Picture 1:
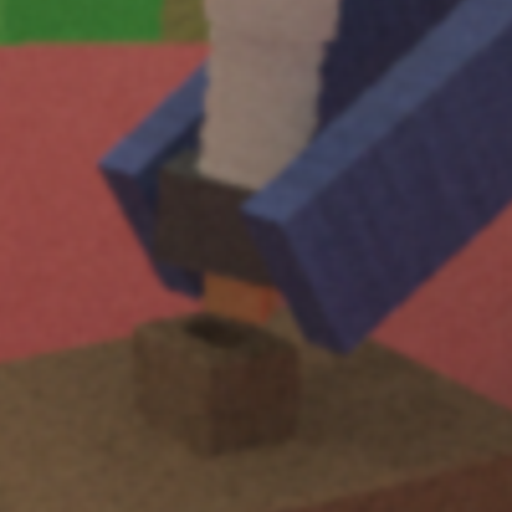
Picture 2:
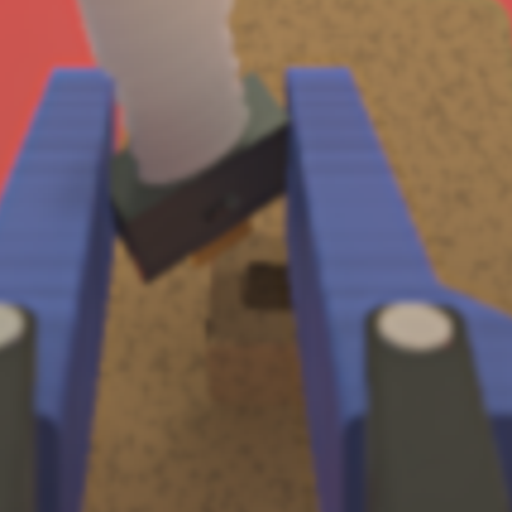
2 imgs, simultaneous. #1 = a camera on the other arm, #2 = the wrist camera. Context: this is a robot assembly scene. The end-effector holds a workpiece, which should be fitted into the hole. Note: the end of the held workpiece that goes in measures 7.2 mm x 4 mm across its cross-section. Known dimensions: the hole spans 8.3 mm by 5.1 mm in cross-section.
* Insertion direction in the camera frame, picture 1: [-0.02, 0.94, 0.35]
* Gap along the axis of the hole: 5.1 mm
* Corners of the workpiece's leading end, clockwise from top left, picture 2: (176, 240), (235, 202), (255, 232), (195, 272)
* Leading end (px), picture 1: (239, 311)
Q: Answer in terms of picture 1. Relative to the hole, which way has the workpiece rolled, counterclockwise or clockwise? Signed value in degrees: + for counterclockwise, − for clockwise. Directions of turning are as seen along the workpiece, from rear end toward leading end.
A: 34
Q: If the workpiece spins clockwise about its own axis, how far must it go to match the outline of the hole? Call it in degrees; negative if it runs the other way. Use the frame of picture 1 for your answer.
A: 34
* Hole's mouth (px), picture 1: (216, 334)
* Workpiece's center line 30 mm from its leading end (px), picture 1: (266, 45)
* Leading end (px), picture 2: (215, 236)
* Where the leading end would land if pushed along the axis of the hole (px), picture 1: (237, 356)
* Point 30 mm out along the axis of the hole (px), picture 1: (224, 69)
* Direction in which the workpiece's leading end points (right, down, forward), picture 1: [-0.08, 0.90, 0.42]
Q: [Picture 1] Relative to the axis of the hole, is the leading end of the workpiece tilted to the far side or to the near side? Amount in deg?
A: Far side, 5°
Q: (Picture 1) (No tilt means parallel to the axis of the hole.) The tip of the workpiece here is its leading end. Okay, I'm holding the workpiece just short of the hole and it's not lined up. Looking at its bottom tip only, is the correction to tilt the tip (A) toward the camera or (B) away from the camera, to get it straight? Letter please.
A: A
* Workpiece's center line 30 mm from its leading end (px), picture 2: (168, 41)
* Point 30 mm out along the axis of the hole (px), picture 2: (276, 96)
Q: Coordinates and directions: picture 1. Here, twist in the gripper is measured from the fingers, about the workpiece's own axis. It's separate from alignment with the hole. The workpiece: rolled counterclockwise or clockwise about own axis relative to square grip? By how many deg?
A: Counterclockwise, 30°
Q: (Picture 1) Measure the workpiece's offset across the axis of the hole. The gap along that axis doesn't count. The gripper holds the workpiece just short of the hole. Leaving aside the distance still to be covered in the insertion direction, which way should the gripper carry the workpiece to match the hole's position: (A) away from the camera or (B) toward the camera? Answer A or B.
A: A
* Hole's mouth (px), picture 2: (281, 286)
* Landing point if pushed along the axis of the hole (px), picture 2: (218, 265)
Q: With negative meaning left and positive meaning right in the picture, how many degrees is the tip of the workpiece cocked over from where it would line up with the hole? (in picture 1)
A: -4°
